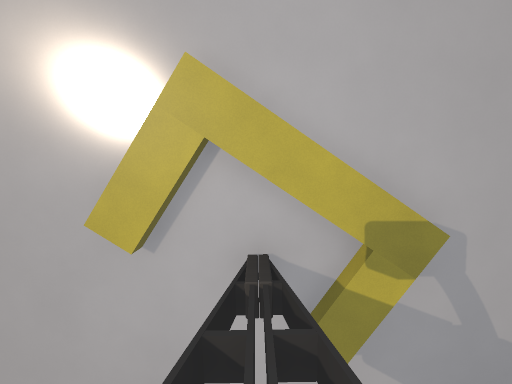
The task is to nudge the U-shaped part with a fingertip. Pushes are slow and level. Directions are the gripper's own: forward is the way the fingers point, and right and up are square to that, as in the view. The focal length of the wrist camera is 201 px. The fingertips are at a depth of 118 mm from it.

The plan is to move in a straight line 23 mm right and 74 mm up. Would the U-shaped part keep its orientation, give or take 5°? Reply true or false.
true

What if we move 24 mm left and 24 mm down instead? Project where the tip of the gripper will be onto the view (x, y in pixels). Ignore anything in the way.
(219, 307)

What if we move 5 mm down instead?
(258, 276)
